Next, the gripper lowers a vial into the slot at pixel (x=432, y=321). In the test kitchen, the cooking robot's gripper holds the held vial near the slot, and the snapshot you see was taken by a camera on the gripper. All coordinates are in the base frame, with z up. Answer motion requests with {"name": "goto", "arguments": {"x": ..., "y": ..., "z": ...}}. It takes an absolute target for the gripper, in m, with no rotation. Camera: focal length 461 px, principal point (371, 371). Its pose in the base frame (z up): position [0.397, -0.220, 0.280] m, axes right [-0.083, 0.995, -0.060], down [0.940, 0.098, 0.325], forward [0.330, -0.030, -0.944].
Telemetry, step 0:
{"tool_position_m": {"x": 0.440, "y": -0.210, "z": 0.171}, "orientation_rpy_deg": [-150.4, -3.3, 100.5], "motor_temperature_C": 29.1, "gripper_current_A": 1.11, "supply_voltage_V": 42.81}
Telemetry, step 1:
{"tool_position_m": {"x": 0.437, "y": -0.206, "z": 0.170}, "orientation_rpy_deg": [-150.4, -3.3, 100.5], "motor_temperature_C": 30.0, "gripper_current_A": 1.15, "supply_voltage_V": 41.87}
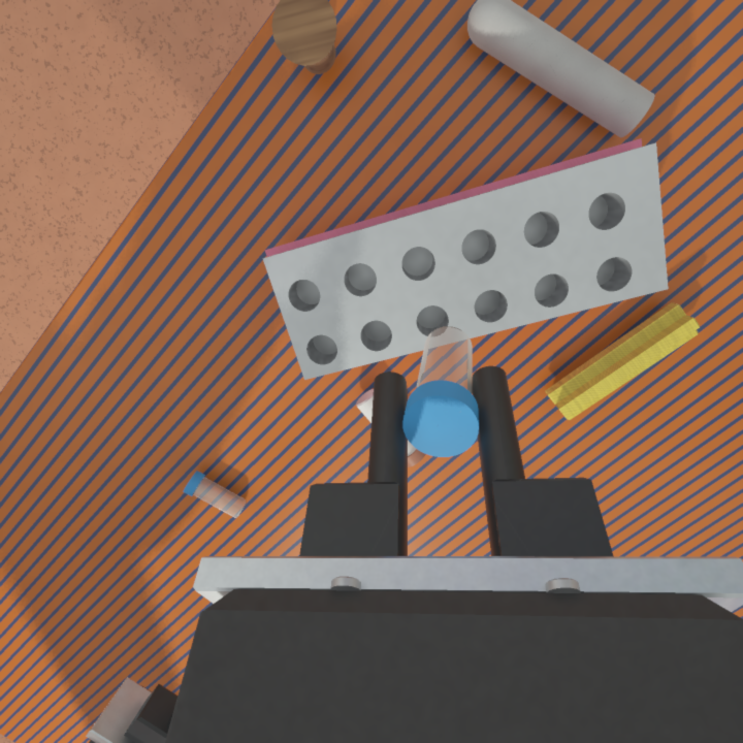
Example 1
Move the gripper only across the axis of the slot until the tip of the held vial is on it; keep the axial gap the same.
{"name": "goto", "arguments": {"x": 0.449, "y": -0.204, "z": 0.170}}
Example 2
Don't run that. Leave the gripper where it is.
{"name": "goto", "arguments": {"x": 0.437, "y": -0.206, "z": 0.170}}
